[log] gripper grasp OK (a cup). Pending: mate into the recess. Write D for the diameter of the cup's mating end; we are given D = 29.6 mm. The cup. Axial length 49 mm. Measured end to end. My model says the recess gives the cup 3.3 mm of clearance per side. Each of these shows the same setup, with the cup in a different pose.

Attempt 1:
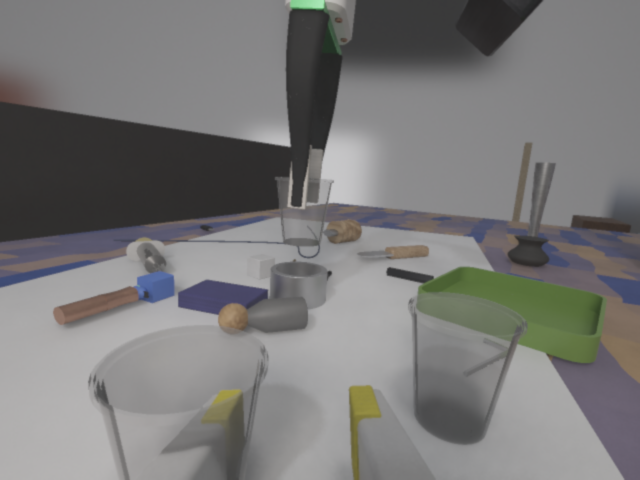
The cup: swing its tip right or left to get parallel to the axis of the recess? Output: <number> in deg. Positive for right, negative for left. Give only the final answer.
0.0
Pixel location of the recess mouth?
(299, 268)
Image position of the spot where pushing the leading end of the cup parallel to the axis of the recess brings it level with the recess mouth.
(300, 268)
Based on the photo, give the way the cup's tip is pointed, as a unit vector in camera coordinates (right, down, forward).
[-0.06, 0.98, 0.20]

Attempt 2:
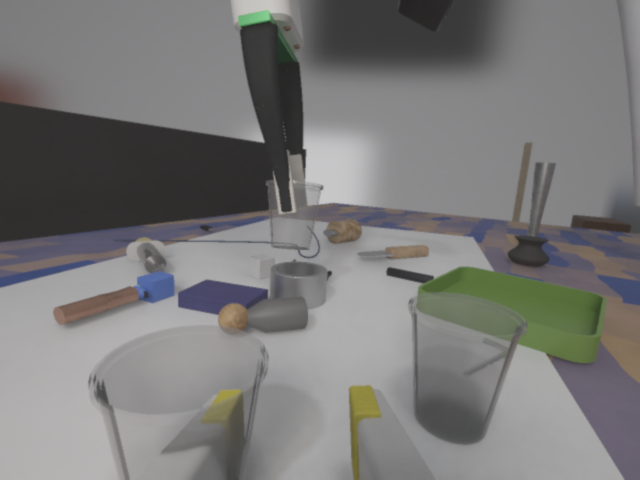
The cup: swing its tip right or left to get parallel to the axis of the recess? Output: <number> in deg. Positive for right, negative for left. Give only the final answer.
+1.6
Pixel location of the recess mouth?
(299, 268)
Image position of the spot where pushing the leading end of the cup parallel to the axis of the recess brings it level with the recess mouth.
(289, 268)
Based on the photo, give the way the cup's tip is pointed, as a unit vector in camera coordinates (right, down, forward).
[-0.07, 1.00, 0.03]

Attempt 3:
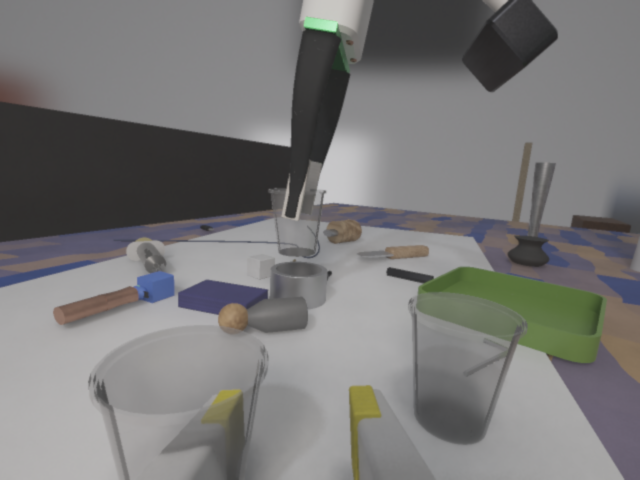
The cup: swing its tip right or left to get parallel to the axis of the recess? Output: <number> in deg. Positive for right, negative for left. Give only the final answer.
-2.0
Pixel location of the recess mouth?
(299, 268)
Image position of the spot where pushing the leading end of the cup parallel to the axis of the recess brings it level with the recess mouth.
(296, 266)
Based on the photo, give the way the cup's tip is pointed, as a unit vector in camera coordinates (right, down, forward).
[-0.02, 0.98, 0.19]

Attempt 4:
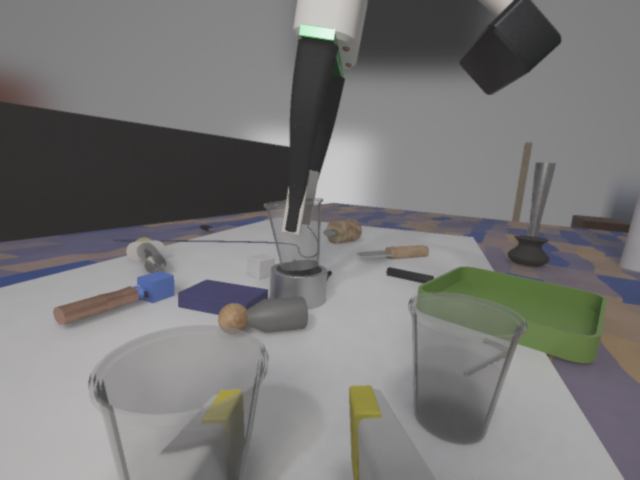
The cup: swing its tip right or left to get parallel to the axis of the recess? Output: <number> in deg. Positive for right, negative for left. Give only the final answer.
-8.4
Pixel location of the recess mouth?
(299, 268)
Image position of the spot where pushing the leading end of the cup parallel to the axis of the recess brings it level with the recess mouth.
(300, 270)
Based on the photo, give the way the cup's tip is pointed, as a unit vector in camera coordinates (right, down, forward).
[0.09, 0.98, 0.18]

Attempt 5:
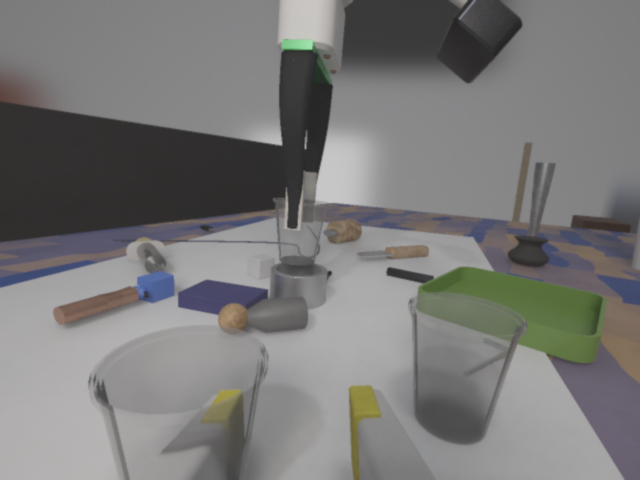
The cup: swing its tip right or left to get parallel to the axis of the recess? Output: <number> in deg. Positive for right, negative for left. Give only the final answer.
+1.3
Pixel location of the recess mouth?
(299, 268)
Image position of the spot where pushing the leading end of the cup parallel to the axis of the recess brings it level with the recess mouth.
(297, 264)
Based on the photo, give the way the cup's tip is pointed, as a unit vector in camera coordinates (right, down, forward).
[-0.08, 0.98, 0.18]
